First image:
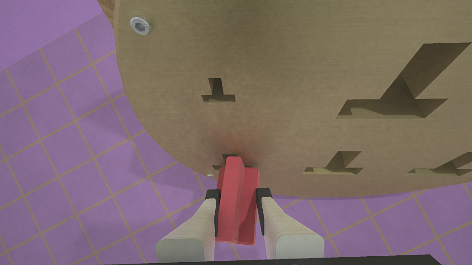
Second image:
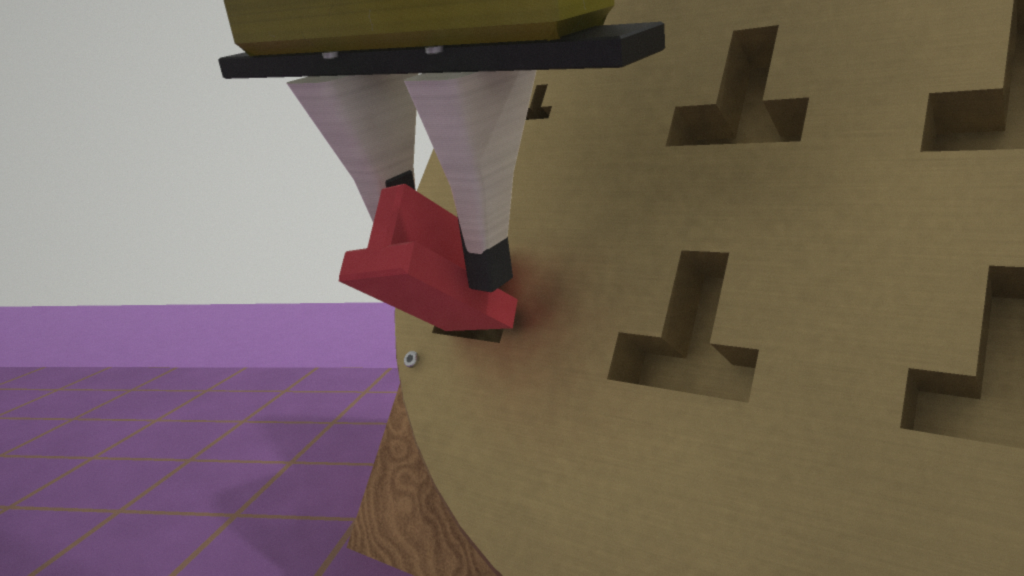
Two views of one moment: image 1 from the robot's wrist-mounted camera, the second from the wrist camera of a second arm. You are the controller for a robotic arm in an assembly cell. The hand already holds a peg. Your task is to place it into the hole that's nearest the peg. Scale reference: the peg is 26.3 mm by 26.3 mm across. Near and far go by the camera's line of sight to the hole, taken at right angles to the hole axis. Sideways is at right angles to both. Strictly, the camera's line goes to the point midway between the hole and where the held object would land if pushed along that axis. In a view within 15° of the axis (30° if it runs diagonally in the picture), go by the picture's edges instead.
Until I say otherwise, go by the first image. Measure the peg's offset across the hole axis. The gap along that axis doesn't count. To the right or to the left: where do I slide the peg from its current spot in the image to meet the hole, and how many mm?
To the left, 4 mm

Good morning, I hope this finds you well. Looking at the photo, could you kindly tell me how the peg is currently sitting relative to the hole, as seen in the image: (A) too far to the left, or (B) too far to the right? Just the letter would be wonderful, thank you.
B

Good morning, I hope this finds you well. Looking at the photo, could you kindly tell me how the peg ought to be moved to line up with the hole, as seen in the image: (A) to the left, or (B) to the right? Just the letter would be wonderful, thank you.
A

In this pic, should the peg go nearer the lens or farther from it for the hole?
Farther

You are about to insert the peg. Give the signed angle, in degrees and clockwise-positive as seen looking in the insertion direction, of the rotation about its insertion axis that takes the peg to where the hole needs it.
+6.9°

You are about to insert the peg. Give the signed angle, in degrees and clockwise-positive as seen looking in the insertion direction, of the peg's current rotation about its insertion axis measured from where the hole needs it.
-6.9°

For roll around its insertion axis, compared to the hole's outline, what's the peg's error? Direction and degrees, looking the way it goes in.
Counterclockwise 6.9°

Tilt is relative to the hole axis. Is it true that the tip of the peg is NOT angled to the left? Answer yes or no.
yes

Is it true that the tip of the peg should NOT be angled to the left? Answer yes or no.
no

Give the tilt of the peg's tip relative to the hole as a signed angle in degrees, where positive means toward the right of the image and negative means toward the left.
+4.4°

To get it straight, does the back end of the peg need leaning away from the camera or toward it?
Toward the camera

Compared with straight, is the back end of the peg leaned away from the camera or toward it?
Away from the camera
